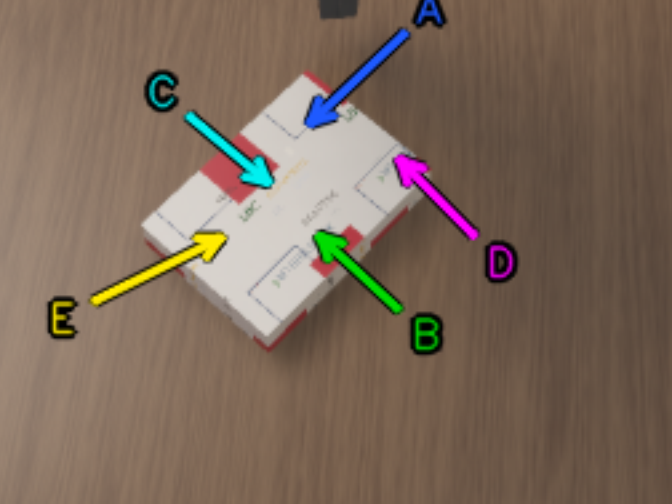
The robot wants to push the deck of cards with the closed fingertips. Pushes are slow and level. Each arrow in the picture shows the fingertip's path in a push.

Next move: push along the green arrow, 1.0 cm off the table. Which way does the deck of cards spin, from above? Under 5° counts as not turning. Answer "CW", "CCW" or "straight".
straight
